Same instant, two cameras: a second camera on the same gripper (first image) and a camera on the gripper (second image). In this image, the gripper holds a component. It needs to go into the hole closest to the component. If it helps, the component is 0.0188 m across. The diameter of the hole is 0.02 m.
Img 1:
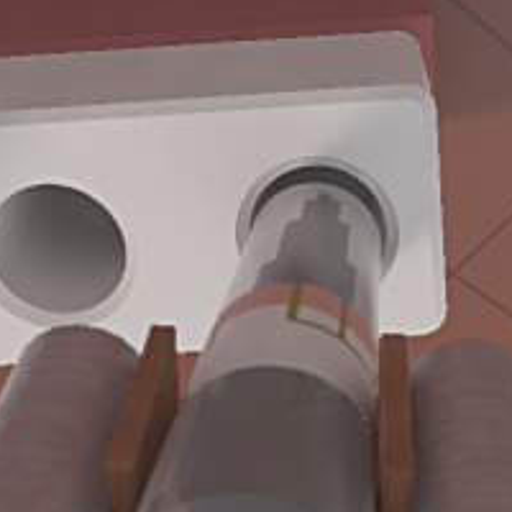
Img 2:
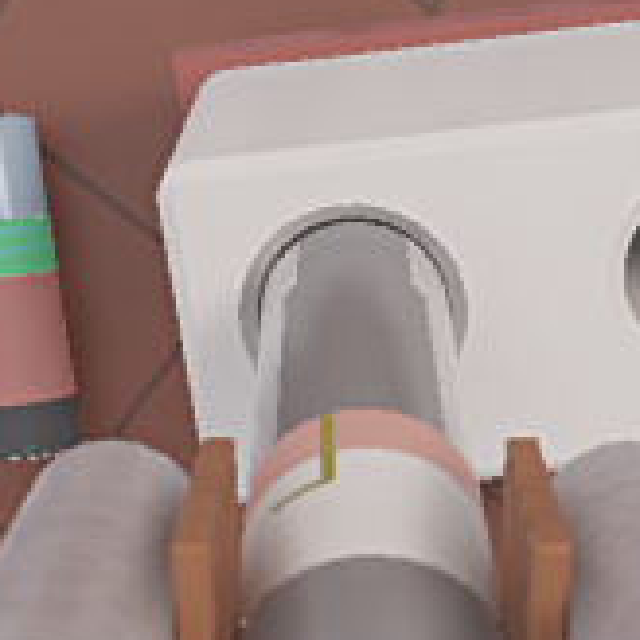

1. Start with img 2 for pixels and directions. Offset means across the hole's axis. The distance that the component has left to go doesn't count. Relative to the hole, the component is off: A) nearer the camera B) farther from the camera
A
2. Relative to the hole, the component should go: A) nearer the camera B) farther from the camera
B
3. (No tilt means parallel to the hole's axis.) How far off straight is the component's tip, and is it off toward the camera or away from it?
2.6°, toward the camera
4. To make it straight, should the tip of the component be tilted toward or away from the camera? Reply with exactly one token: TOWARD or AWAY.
AWAY
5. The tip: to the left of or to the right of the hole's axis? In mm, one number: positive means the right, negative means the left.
0.1
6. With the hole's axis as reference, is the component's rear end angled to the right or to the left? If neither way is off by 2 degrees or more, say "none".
none
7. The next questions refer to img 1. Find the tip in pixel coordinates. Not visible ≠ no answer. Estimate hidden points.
(316, 244)
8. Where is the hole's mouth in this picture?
(317, 235)
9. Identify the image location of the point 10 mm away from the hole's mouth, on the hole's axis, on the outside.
(315, 259)
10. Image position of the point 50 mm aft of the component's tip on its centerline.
(288, 383)
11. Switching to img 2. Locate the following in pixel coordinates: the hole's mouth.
(353, 316)
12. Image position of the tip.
(354, 307)
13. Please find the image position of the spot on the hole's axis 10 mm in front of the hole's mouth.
(352, 350)
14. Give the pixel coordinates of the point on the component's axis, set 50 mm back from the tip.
(365, 548)
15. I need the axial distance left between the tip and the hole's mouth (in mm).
0.6 mm
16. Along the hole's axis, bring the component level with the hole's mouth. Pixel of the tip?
(354, 305)
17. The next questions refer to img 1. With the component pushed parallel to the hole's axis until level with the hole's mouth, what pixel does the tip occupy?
(316, 243)
